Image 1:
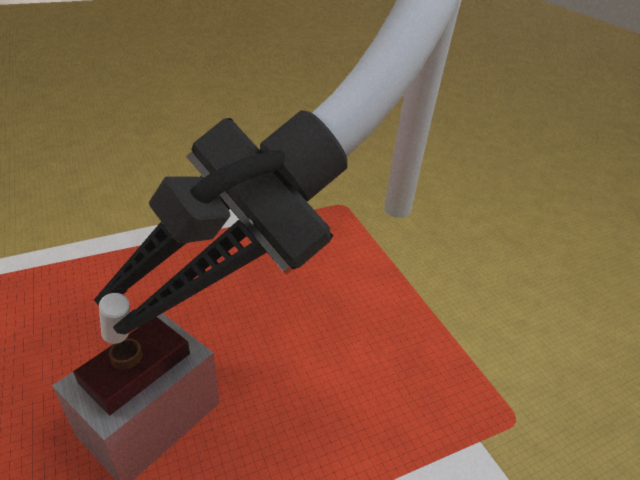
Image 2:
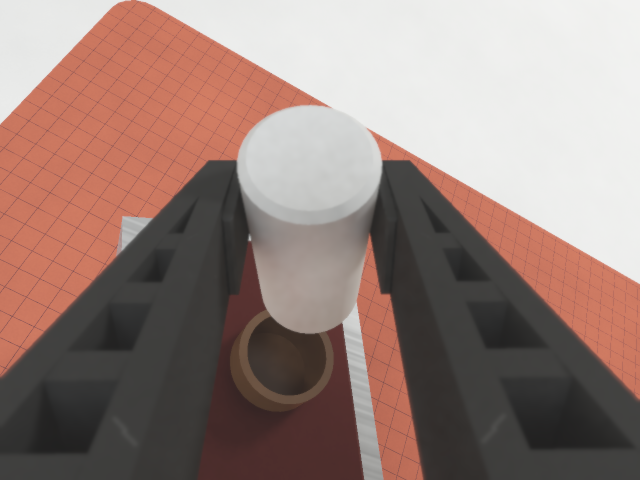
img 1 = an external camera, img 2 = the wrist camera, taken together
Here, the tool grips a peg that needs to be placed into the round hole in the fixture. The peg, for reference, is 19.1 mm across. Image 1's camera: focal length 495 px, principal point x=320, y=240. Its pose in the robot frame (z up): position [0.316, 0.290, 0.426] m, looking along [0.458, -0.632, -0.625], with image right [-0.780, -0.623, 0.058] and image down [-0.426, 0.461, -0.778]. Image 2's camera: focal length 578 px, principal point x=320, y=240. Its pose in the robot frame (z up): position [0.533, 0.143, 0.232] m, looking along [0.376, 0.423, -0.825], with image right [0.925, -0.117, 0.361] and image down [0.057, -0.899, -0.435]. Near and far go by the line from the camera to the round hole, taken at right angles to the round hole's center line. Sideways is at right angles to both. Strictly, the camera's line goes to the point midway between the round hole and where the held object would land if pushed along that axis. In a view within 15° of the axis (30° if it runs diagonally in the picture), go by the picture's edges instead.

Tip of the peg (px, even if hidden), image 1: x=115, y=332
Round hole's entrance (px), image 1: x=124, y=350
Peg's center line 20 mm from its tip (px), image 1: x=114, y=320
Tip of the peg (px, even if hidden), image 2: x=309, y=289
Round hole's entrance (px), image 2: x=287, y=353
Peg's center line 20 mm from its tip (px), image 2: x=309, y=243
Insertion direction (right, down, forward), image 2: [-0.36, 0.43, 0.82]
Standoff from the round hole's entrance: 29.1 mm
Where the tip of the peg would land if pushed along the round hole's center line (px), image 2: x=268, y=333
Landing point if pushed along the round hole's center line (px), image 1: x=122, y=357

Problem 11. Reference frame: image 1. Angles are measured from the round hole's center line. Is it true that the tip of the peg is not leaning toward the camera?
Yes

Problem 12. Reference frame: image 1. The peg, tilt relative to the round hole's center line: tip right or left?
Left

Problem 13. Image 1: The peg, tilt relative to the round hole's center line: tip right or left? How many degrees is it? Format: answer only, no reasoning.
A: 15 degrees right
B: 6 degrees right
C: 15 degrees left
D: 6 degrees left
D

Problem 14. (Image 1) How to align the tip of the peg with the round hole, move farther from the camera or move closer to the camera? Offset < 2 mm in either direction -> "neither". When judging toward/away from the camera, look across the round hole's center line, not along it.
Farther

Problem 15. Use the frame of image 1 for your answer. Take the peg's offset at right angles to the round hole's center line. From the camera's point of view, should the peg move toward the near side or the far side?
Toward the far side.
